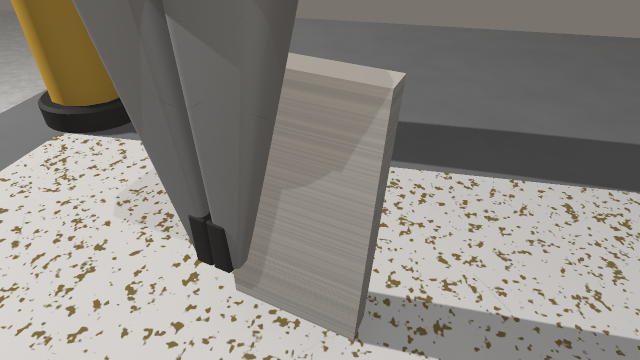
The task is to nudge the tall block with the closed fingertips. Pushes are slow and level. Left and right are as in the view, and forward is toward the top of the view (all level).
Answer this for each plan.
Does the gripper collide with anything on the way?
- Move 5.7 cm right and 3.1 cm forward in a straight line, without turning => Yes.
